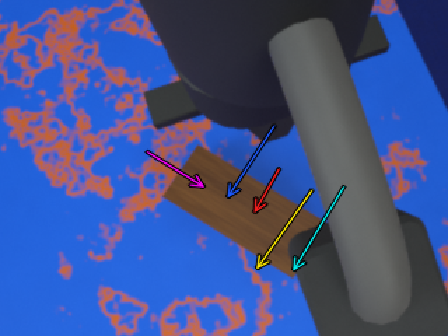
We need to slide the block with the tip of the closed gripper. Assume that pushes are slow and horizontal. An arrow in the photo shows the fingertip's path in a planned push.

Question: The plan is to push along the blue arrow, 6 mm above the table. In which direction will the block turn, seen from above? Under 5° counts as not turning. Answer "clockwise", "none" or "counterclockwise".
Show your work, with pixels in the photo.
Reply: The push goes from [274, 126] to [228, 196].
In the photo, it goes mostly down.
The center of mass is at [245, 212].
The push's line passes left of the center of mass.
Pushing down, left of the center of mass, turns it counterclockwise.
Answer: counterclockwise
